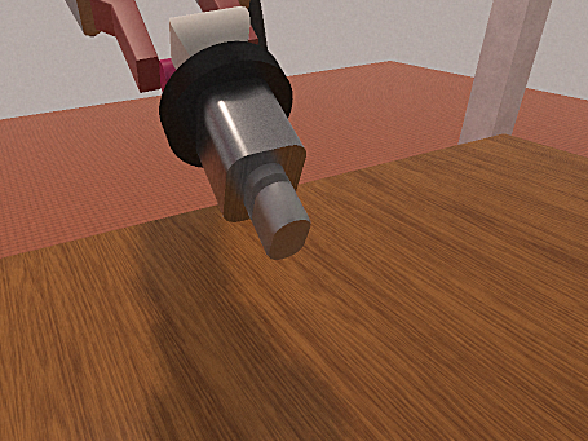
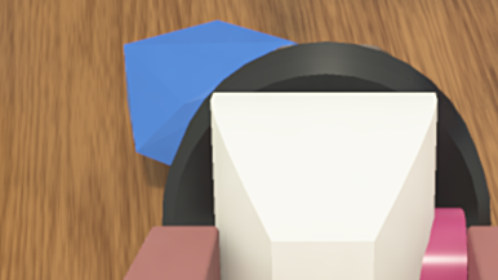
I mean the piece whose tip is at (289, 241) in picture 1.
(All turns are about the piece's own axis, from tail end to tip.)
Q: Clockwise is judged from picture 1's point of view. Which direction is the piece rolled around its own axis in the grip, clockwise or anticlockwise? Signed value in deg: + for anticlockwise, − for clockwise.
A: 0
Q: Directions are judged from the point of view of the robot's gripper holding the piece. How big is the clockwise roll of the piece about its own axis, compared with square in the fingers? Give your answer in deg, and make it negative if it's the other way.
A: 0
